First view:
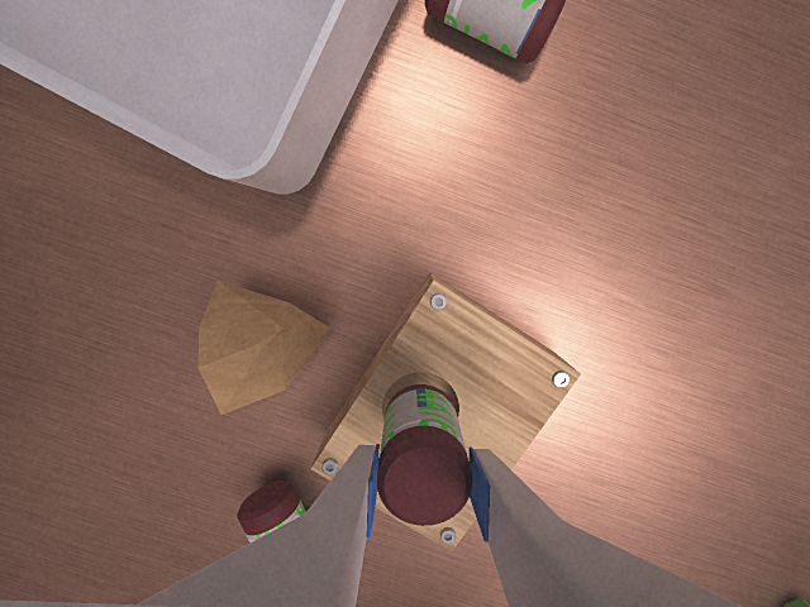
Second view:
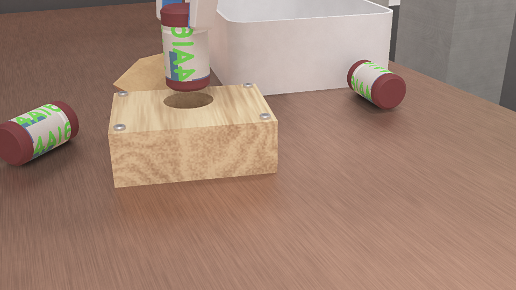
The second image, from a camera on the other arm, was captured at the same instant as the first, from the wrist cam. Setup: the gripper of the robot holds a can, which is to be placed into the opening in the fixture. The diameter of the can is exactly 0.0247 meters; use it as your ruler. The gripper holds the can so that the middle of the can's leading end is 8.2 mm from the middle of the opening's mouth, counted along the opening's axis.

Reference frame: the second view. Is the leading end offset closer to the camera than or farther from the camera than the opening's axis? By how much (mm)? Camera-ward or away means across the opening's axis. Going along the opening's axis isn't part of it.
0.7 mm farther
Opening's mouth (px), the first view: (420,409)
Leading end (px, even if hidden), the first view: (420,416)
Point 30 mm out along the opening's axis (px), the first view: (423,447)
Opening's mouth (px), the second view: (188,100)
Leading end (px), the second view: (188,85)
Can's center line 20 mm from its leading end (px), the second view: (186,51)
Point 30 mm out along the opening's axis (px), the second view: (185,48)
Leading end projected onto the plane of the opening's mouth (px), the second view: (189,99)
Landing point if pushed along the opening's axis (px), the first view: (420,407)
